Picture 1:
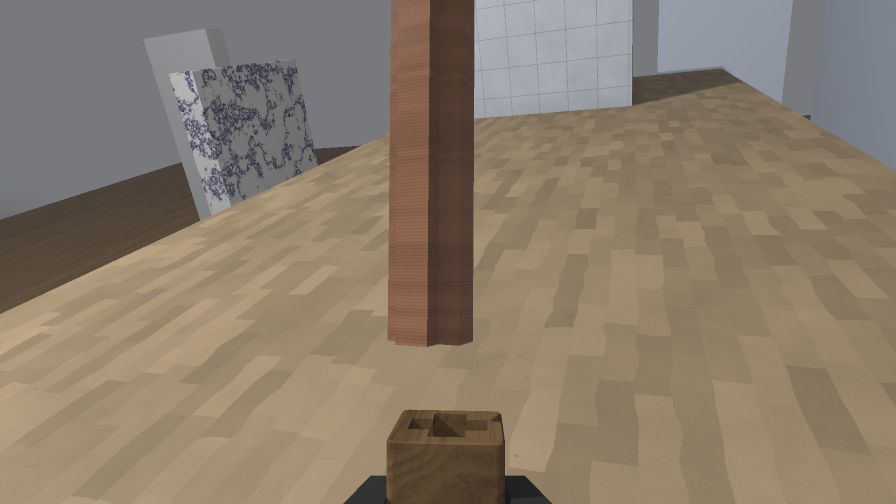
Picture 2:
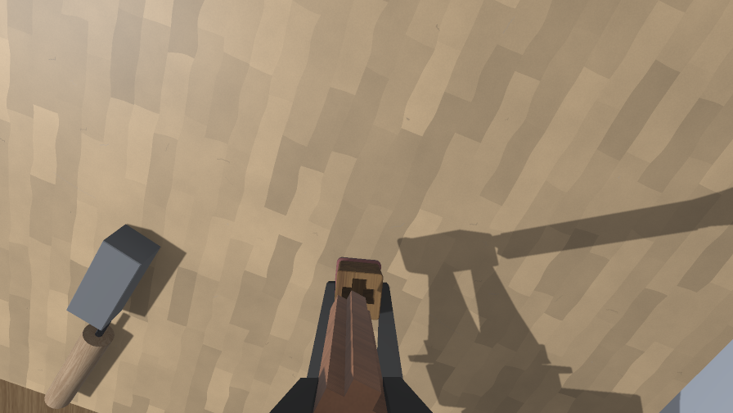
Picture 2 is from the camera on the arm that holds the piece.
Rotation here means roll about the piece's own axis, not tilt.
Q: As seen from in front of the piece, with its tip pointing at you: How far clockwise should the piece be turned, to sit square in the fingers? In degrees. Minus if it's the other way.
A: +27.1
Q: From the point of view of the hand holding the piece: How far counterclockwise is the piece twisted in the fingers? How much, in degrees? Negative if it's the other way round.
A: -27.1
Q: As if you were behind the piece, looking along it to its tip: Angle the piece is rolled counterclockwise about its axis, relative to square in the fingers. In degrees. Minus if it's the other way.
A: -27.1
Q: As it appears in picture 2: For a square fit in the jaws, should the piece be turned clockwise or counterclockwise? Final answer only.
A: Counterclockwise
